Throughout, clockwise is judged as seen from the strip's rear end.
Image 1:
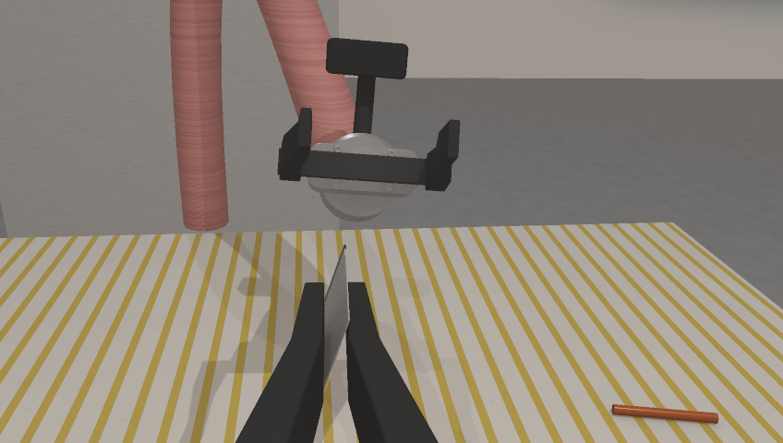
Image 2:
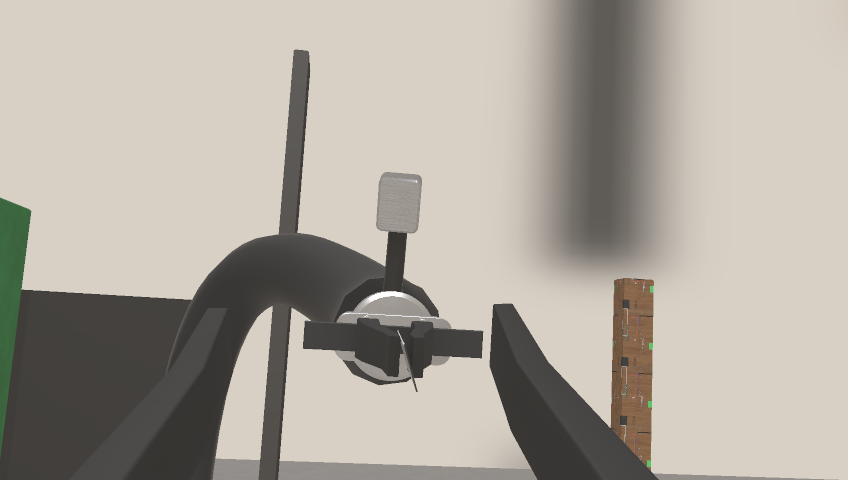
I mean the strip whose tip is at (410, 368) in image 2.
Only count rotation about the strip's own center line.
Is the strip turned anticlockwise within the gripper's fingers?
No
